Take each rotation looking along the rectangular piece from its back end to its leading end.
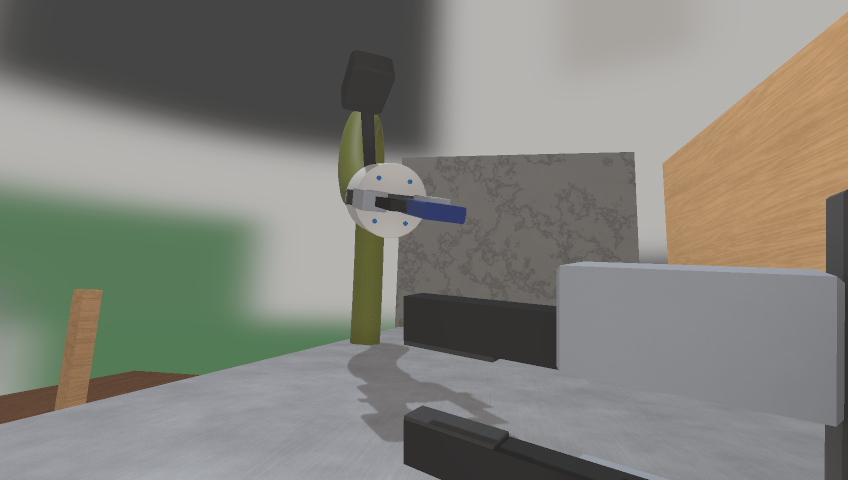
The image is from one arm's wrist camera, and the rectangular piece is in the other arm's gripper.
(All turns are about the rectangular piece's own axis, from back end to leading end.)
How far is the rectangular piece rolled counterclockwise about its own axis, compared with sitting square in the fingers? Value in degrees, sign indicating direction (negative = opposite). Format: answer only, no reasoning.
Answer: 2
